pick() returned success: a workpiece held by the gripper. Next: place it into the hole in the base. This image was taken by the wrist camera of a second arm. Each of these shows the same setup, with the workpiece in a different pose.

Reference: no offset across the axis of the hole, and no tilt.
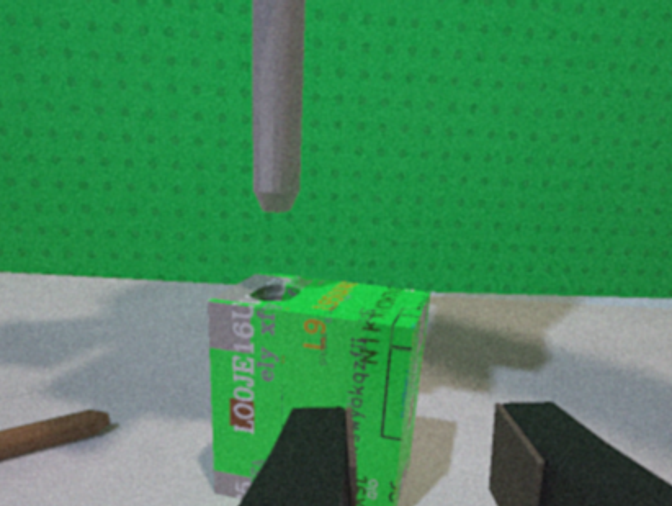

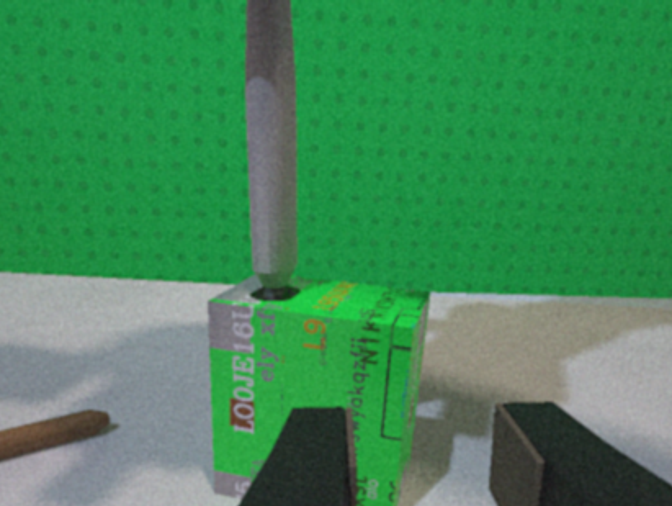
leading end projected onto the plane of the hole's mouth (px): (275, 290)
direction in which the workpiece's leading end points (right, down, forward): [-0.02, 0.89, 0.45]

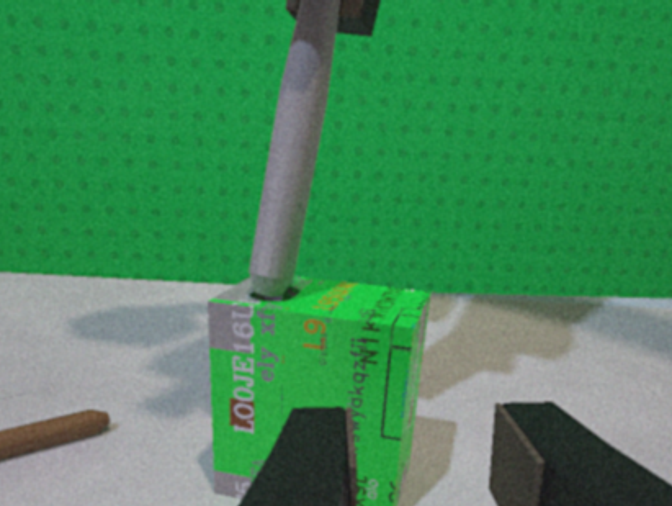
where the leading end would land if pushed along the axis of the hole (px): (268, 298)
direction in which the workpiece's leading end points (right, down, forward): [-0.21, 0.95, 0.25]

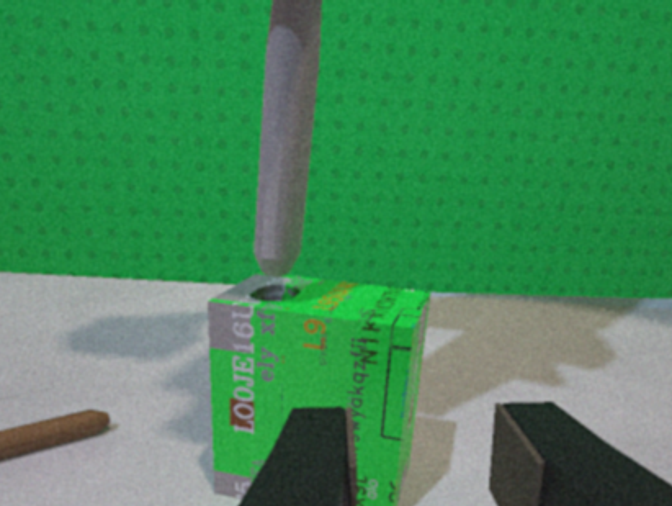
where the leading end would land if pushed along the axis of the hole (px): (275, 300)
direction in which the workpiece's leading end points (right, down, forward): [-0.12, 0.89, 0.45]

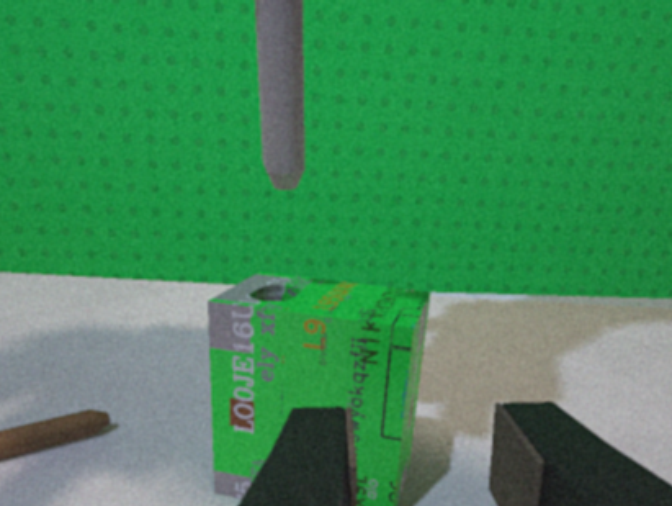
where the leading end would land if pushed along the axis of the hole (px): (282, 290)
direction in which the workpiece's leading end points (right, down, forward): [-0.02, 0.81, 0.58]
